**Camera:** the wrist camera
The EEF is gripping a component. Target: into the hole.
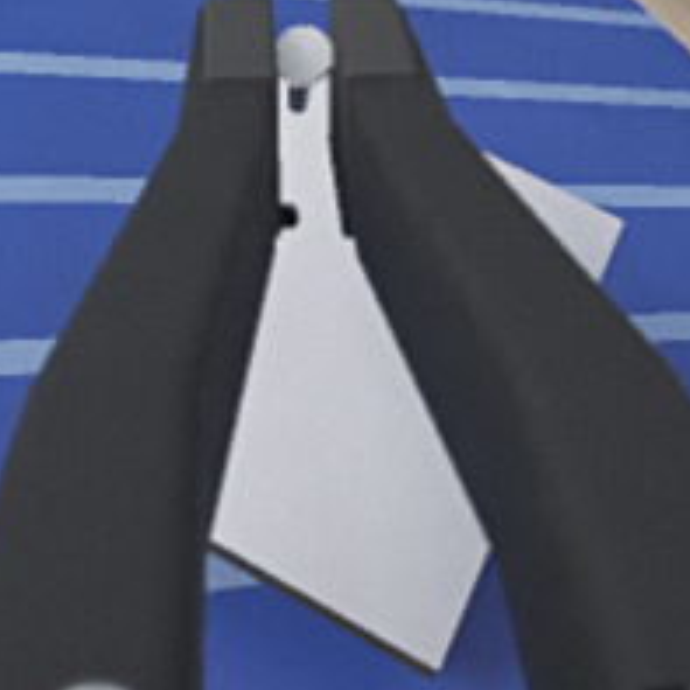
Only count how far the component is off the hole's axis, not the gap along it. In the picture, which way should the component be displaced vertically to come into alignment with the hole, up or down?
Down
